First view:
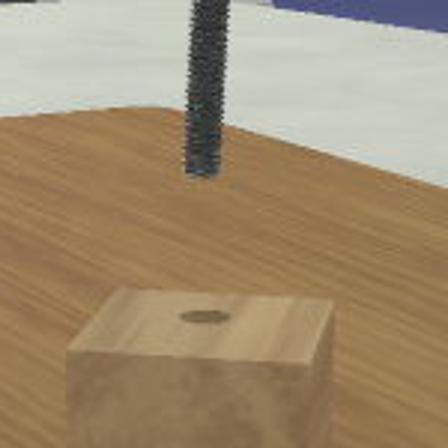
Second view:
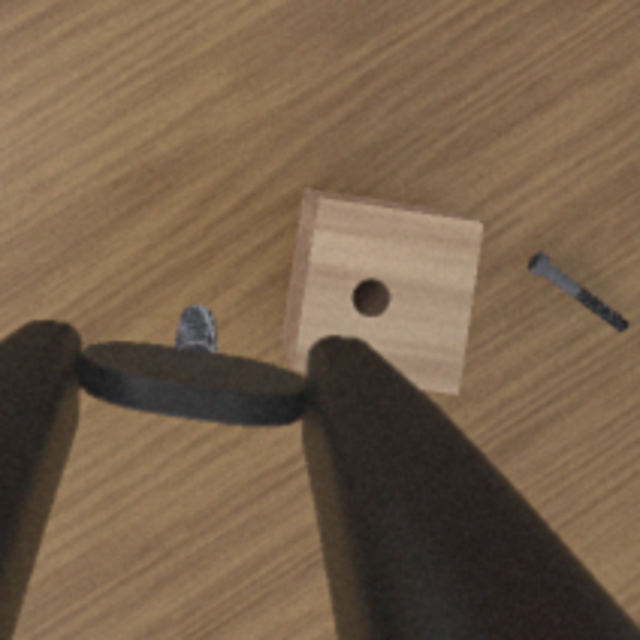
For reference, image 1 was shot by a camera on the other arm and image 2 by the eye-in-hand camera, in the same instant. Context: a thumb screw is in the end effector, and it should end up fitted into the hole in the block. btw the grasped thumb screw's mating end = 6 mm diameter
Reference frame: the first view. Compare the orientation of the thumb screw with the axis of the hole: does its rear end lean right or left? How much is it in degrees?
3° right
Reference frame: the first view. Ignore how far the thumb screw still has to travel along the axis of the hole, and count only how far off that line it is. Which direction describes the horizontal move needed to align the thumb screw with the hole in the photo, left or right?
Right
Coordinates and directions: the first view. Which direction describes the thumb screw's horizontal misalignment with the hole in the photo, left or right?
Left
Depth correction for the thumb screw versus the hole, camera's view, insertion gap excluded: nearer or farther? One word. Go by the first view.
nearer
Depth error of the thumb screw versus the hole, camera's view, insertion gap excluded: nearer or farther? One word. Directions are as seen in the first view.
farther
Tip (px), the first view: (201, 174)
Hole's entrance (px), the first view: (205, 316)
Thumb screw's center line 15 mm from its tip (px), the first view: (206, 70)
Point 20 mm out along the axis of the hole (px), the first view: (205, 166)
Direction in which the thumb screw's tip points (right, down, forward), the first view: [-0.07, 0.93, 0.36]
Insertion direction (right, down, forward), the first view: [-0.01, 0.93, 0.36]
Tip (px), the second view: (197, 323)
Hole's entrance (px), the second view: (371, 298)
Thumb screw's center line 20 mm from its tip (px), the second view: (195, 348)
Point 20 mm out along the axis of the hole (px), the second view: (395, 323)
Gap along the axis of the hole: 13 mm
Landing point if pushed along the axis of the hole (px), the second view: (198, 306)
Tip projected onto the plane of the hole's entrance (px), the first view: (200, 260)
